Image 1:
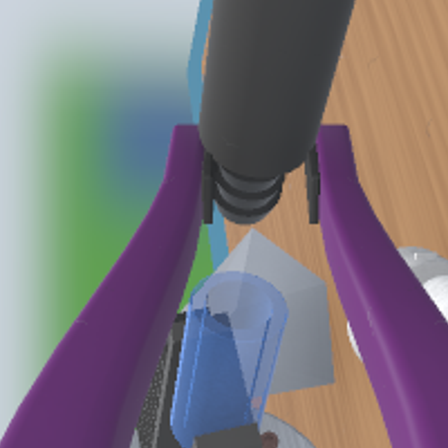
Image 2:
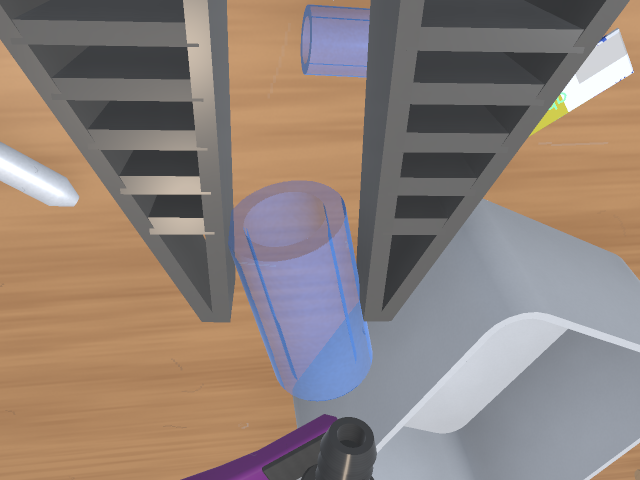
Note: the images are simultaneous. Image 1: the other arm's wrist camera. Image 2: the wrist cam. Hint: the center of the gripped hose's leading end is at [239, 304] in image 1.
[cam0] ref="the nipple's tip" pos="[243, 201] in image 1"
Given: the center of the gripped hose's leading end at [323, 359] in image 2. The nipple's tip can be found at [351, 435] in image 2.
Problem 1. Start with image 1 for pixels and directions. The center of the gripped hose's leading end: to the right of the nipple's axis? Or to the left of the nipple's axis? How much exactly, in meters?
right, 0.0029 m
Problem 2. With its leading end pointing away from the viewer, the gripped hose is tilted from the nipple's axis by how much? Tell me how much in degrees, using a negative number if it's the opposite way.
17
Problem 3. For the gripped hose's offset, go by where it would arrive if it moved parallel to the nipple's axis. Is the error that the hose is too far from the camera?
No
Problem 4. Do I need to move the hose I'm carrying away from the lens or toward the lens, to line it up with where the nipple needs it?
I need to move it away from the lens.
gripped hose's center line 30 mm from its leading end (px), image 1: [216, 418]
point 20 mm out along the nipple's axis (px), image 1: [230, 266]
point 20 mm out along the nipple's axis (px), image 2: [367, 360]
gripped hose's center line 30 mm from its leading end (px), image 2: [286, 225]
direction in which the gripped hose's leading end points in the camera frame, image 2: [0.18, 0.74, 0.65]
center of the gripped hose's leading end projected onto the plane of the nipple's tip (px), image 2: [311, 435]
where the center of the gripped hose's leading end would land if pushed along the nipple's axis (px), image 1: [253, 242]
